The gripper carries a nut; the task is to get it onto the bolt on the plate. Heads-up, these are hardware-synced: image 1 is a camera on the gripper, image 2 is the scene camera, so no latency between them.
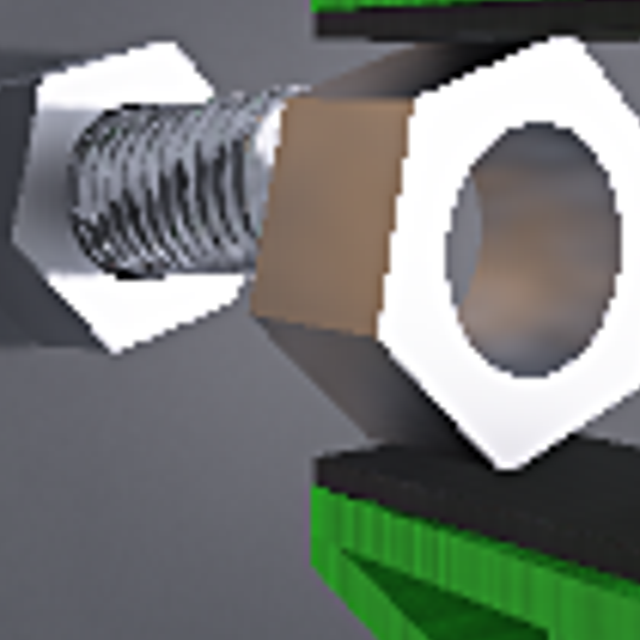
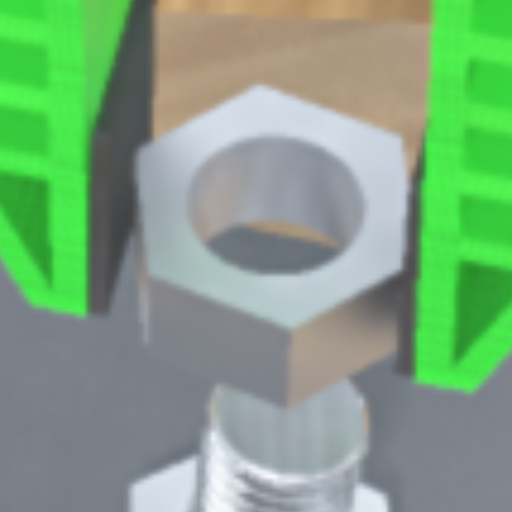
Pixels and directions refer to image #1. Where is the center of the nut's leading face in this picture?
(397, 234)
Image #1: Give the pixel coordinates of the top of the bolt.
(320, 180)
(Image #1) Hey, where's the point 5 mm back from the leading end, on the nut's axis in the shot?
(477, 242)
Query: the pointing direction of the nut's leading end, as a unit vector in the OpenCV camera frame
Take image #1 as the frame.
[-0.60, 0.00, 0.80]
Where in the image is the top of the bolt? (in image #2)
(290, 415)
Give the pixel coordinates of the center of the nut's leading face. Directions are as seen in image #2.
(271, 289)
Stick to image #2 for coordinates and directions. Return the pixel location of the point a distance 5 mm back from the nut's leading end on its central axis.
(273, 240)
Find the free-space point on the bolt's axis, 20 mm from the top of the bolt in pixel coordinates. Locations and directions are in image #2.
(328, 230)
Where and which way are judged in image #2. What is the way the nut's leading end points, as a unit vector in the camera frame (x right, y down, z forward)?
[0.07, 0.66, 0.74]
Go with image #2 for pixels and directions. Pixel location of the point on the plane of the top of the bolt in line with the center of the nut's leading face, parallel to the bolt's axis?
(256, 366)
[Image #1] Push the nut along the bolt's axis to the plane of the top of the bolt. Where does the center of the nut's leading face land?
(279, 237)
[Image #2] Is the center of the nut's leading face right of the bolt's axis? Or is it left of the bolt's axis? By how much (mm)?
Left, 2.6 mm
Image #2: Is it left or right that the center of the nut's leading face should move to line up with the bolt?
Right
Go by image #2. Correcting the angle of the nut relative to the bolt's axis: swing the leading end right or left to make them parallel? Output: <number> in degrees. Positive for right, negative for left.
-5
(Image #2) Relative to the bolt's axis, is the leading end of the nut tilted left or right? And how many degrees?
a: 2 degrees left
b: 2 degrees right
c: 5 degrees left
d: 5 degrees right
d
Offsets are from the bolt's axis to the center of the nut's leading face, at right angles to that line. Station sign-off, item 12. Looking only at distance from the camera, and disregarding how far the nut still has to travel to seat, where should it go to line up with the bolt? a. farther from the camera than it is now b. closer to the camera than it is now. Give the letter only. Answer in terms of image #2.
b
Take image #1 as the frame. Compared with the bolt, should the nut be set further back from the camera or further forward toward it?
Further back
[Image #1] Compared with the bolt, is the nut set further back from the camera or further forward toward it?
Further forward
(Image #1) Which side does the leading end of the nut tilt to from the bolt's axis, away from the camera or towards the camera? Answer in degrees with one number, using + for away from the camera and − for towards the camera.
+1
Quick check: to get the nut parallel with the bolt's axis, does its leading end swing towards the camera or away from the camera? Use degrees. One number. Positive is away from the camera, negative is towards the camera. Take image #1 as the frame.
-1
